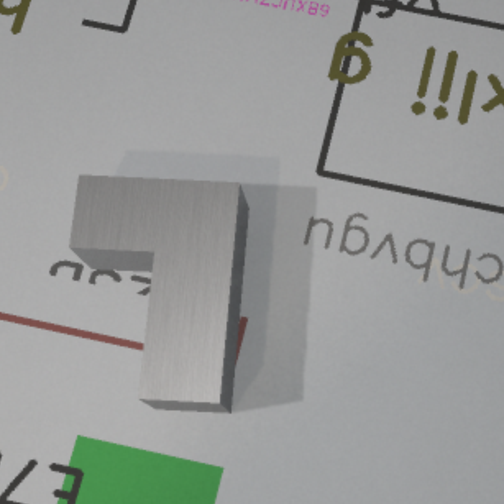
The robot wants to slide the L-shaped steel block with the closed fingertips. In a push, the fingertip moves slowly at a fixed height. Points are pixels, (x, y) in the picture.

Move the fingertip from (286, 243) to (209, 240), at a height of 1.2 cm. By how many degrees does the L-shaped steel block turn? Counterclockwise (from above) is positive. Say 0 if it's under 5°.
12
